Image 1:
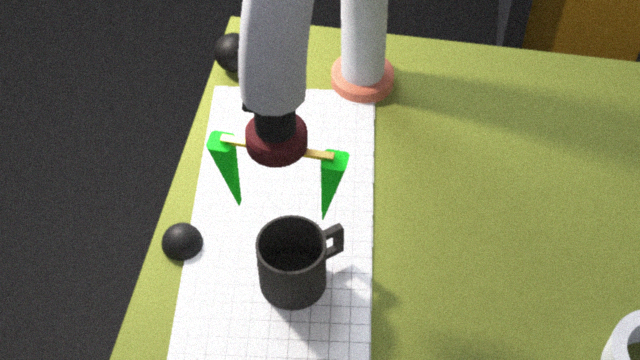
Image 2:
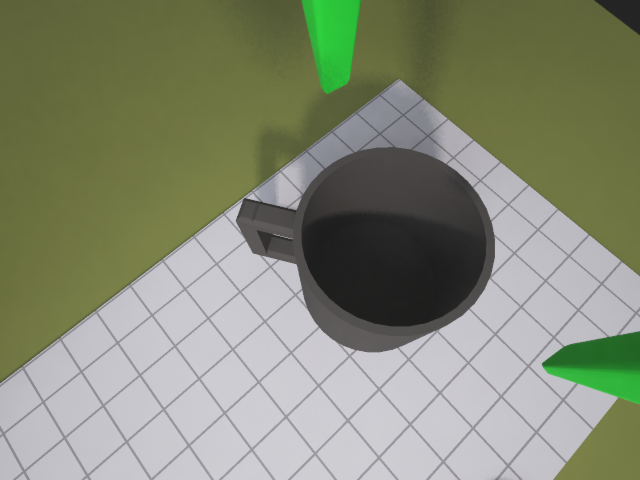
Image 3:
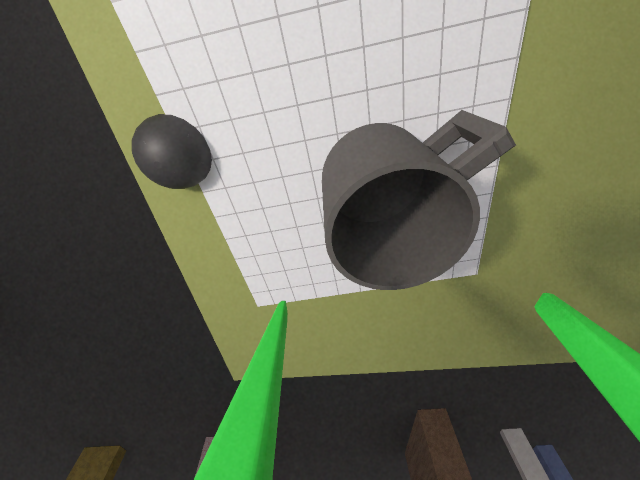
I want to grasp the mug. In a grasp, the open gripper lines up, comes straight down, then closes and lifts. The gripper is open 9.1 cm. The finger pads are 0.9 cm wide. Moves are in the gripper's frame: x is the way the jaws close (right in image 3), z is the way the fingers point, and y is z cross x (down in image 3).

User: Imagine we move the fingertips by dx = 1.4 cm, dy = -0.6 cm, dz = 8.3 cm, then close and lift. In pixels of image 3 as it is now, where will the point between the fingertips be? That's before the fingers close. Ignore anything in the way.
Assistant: (396, 191)

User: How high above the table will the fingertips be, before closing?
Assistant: 4.9 cm

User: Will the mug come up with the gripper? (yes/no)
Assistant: yes

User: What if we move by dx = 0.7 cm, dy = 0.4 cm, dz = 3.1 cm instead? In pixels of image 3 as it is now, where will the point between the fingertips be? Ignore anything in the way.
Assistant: (405, 257)

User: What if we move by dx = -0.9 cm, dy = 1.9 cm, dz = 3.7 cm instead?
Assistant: (367, 275)

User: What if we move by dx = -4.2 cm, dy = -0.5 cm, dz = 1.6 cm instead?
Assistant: (298, 268)

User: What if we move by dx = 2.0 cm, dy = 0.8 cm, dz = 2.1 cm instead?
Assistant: (440, 279)

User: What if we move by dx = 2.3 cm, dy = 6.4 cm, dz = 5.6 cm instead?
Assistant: (405, 304)

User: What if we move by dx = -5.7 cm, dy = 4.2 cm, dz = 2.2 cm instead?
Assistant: (275, 329)

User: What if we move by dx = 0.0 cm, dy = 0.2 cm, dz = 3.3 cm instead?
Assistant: (390, 251)

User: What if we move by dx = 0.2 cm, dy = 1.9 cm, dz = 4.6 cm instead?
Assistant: (383, 262)
